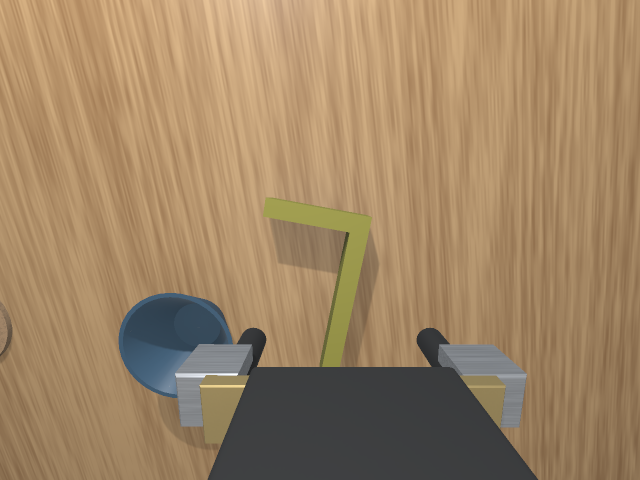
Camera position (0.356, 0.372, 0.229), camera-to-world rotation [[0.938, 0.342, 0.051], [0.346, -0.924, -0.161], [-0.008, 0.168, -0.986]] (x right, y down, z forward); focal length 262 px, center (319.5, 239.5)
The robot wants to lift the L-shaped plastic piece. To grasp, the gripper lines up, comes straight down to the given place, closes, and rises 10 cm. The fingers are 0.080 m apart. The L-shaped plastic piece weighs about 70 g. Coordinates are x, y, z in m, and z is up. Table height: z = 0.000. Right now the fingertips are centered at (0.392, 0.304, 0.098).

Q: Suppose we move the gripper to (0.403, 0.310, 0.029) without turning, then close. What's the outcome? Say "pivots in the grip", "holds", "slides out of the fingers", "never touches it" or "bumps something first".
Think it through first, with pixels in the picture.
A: Open fingertips: (300, 289) and (400, 289)
Their height above the table: 0.029 m
Way in: clear.
Between the pads: nothing. They close 0.005 m short of it.
Answer: never touches it
